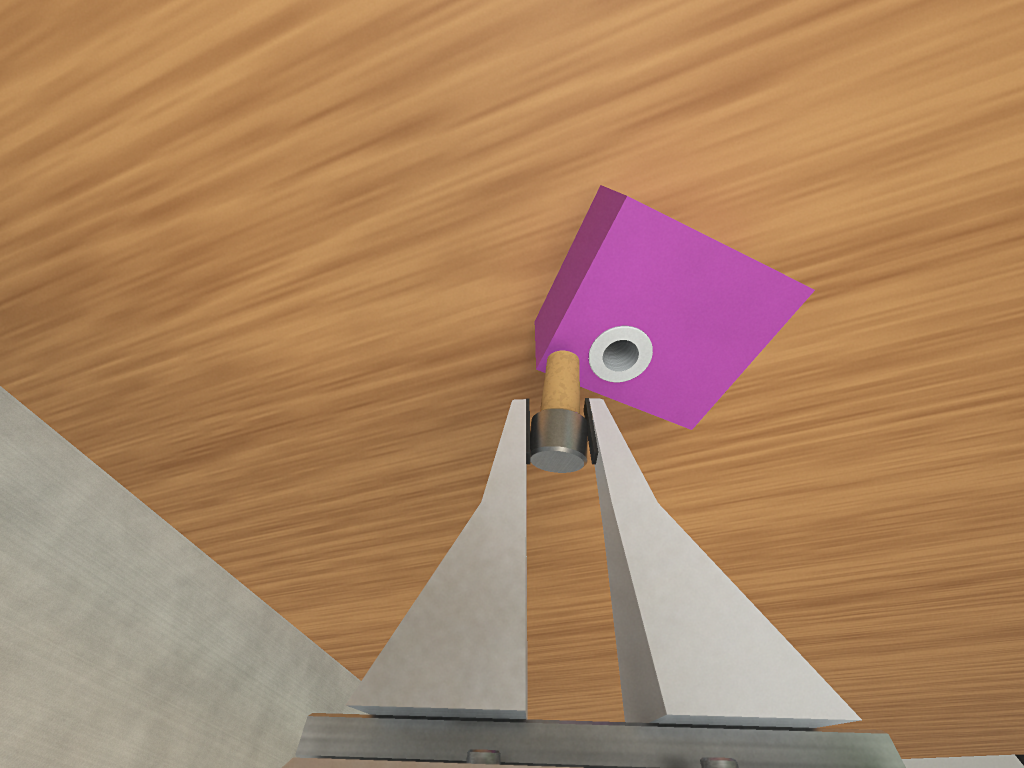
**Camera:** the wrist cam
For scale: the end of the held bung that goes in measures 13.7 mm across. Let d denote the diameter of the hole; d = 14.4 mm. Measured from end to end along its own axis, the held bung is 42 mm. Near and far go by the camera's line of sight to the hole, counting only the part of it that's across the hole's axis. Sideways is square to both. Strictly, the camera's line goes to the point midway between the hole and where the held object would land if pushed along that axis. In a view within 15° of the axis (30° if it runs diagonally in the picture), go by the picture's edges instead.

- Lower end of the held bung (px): (563, 360)
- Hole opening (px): (620, 356)
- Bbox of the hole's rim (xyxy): [602, 339, 638, 371]
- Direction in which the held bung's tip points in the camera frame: [0.13, -0.82, 0.57]

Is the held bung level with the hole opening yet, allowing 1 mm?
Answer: No
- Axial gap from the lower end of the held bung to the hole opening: 8.6 mm
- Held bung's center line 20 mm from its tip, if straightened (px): (567, 388)
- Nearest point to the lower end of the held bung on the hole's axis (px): (625, 366)

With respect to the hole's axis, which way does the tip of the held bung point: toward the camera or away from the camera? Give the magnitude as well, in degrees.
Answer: 20° toward

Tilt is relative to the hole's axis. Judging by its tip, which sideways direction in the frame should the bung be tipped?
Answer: Left

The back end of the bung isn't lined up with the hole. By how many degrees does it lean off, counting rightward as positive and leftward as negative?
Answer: -13°

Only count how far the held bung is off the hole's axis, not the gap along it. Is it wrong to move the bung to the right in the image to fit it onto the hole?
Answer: No

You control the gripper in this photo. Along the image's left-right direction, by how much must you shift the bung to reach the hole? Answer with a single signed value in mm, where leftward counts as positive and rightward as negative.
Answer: -21.7 mm

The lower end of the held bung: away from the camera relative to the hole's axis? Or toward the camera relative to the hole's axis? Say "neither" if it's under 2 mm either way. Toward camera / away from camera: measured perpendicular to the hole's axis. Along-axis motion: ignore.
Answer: Toward

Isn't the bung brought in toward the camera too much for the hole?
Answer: Yes
